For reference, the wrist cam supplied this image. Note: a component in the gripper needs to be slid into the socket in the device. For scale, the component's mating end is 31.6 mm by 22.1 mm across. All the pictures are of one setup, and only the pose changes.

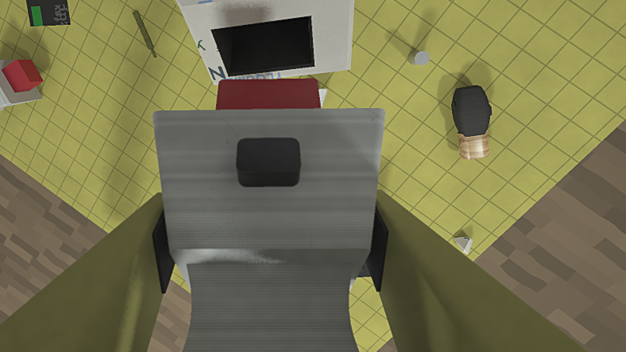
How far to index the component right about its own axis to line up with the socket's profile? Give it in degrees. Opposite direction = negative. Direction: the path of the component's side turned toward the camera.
-8
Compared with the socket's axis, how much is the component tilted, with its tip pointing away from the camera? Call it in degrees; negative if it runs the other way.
+9
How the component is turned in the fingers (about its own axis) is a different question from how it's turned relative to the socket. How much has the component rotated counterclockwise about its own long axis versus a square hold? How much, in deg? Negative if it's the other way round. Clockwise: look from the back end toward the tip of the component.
0
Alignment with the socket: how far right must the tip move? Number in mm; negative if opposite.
-0.6
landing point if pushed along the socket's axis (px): (267, 54)

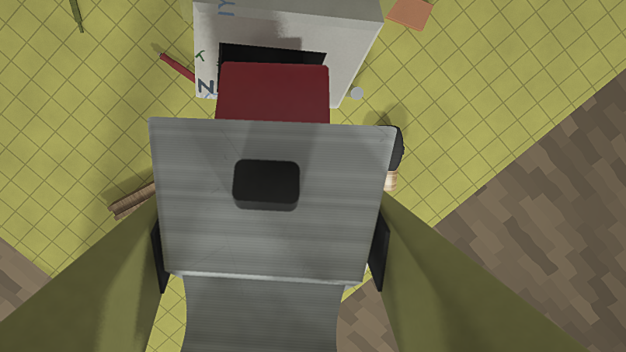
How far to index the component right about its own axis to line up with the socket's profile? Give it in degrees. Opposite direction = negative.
+9
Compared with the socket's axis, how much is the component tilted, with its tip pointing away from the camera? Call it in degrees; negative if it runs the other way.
-4
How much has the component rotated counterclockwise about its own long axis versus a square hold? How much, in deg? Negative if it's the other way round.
0
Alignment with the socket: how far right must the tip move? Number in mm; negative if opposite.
-2.2
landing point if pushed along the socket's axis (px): (274, 63)

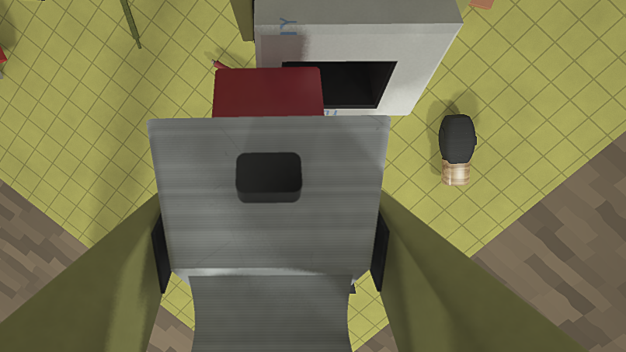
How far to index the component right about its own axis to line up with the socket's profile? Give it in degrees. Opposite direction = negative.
0
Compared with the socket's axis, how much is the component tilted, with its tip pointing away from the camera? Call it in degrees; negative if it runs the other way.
+1
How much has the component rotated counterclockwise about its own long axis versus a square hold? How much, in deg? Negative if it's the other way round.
0
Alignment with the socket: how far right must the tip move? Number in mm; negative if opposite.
+21.7
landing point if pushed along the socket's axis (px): (267, 86)

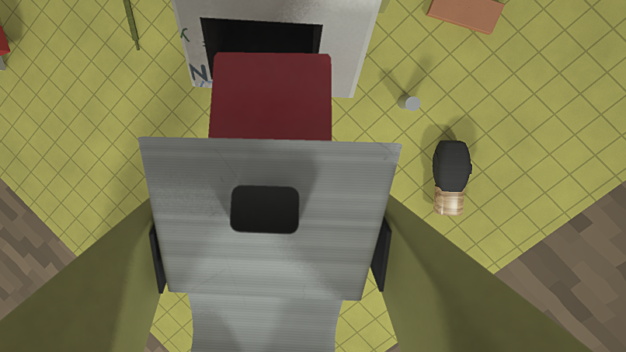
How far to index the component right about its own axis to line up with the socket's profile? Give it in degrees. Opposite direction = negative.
0
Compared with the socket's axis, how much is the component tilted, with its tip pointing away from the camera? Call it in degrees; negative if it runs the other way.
-19
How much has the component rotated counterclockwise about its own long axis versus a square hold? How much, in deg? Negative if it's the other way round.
+1
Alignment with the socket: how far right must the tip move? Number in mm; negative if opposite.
-4.2
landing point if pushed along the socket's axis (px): (274, 56)

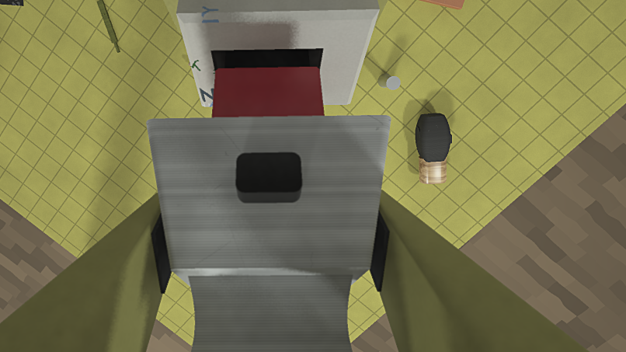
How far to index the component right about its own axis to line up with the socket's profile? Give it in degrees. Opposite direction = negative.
0
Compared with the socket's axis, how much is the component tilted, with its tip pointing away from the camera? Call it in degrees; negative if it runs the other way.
0
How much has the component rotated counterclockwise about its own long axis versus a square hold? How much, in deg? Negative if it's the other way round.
0
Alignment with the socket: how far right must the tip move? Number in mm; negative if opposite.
0.0
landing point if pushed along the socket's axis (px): (267, 76)

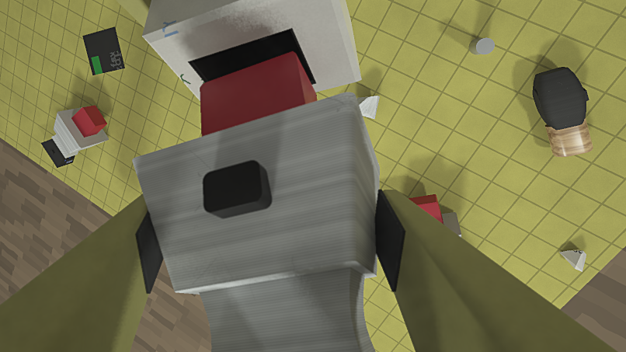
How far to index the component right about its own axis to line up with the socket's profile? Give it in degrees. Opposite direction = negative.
0
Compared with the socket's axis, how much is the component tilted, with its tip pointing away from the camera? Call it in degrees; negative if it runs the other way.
-5
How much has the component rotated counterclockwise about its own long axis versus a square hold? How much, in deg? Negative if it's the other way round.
+21
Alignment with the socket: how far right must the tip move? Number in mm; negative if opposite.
-1.8
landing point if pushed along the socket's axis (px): (259, 77)
